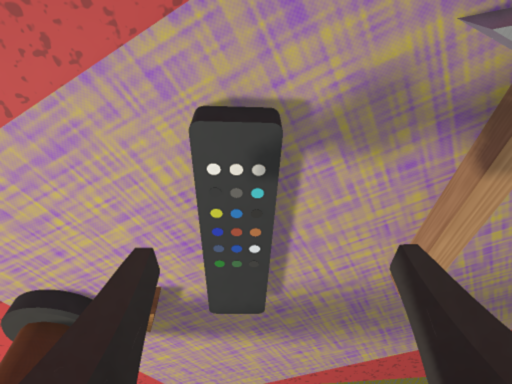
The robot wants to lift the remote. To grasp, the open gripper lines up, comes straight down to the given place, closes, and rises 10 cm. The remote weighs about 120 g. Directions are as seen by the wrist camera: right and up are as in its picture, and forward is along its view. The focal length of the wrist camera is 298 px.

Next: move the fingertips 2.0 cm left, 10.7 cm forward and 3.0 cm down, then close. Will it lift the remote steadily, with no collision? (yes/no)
yes

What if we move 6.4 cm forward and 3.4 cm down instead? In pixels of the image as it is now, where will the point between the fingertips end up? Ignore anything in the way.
[269, 288]

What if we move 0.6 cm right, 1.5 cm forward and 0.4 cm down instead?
[286, 259]

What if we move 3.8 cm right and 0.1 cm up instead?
[368, 254]

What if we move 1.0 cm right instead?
[300, 257]

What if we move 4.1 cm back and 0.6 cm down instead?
[286, 312]

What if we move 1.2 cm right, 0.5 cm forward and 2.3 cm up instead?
[302, 201]
